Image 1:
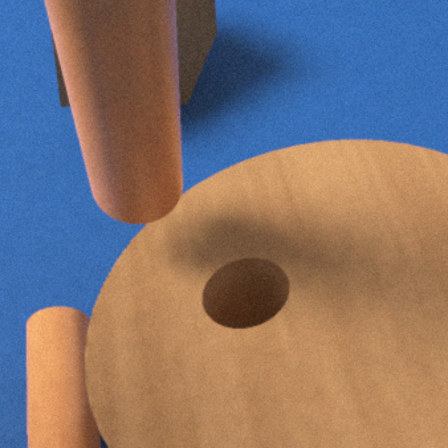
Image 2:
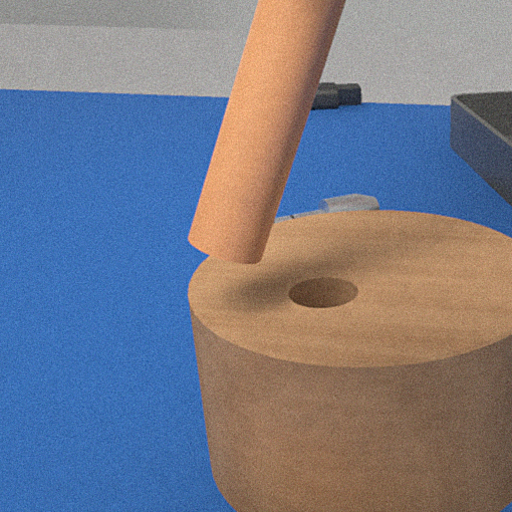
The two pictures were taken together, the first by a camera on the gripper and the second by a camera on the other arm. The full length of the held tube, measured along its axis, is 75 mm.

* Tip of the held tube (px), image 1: (137, 183)
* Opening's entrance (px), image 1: (245, 292)
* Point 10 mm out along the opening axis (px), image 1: (231, 250)
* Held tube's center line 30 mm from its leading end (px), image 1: (118, 54)
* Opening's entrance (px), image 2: (323, 292)
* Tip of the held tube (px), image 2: (225, 248)
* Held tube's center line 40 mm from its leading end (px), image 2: (290, 40)
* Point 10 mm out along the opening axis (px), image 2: (321, 247)
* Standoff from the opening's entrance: 13.7 mm
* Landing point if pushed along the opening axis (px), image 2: (232, 312)
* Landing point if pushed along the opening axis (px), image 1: (163, 243)
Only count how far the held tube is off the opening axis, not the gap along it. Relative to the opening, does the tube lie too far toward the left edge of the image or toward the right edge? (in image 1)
It lies too far toward the left edge.
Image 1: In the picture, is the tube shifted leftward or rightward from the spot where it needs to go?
It's shifted leftward.
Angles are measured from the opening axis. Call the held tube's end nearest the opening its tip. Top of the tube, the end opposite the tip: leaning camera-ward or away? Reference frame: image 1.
Camera-ward
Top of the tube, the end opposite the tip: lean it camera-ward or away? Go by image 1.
Away
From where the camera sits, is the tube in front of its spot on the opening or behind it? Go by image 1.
behind
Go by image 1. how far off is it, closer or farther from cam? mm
farther, 16.5 mm
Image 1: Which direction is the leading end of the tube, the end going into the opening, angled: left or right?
left
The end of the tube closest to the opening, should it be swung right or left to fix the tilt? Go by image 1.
It should be swung right.
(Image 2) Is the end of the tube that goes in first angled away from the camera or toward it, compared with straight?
toward
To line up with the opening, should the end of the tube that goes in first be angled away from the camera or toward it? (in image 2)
away
